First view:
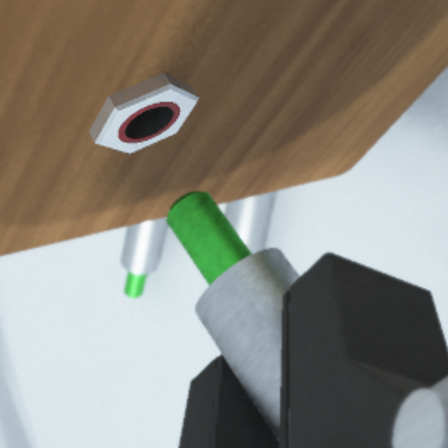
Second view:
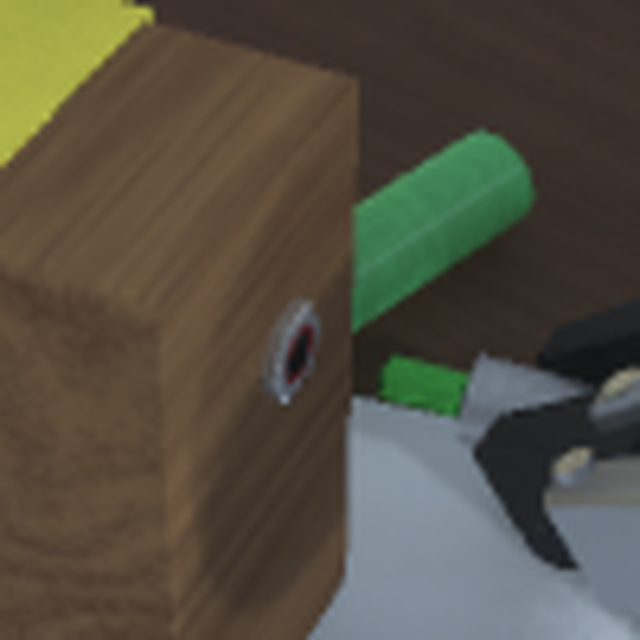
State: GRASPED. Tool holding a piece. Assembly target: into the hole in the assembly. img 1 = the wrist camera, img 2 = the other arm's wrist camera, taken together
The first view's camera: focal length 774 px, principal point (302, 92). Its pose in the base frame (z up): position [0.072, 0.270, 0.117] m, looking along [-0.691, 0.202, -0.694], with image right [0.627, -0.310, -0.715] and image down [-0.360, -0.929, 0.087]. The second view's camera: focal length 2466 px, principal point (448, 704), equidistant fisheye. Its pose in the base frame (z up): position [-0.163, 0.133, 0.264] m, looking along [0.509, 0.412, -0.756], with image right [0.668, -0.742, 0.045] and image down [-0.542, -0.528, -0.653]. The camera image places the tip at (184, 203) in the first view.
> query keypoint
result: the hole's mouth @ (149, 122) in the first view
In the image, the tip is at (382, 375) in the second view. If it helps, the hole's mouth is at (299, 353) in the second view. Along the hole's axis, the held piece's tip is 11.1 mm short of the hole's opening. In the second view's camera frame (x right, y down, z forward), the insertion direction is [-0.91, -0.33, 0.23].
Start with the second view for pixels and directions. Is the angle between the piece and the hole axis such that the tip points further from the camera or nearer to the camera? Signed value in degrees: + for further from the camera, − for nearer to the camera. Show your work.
If it were straight, the piece would be seen about 73° from end-on
It's seen about 80° from end-on
Its rear end leans 80 - 73 = 7° further from the camera, so its tip points nearer to the camera
So: -7

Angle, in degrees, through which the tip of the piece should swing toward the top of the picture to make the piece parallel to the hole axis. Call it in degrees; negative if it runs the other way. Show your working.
Tip at (382, 375)
10 mm back along its center line: (463, 396)
If it were straight, that would be at (459, 400)
The difference has a component of 4.6 px toward the top of the picture
At about 8.44 px/mm, that's 4.6 / 8.44 = 0.5 mm
Its rear end leans asin(0.5 / 10) = 3° that way, so its tip points toward the bottom of the picture
So: 3

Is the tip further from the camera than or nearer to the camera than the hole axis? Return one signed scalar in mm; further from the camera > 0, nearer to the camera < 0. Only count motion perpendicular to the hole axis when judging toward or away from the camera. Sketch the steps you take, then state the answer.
The second view: tip at (382, 375), hole at (299, 353)
The first view: tip at (184, 203), hole at (149, 122)
Let g be the gap along the axis, d the offset away from the second view's camera, and s the offset downward in the second view
s ≈ -0.5 mm
In the second view it looks 10.3 mm out along the axis: 0.94 g + 0.33 d = 10.3
In the first view it looks -0.6 mm across the axis (right is positive): 0.99 d + 0.15 s = -0.6
Solving: g = 11.1 mm, d = -0.5 mm
So: -0.5
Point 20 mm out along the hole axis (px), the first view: (227, 271)
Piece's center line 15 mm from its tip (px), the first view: (261, 313)
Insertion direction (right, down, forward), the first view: [-0.49, -0.77, 0.41]
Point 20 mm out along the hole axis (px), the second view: (451, 402)
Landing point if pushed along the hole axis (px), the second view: (299, 348)
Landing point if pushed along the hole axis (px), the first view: (143, 123)
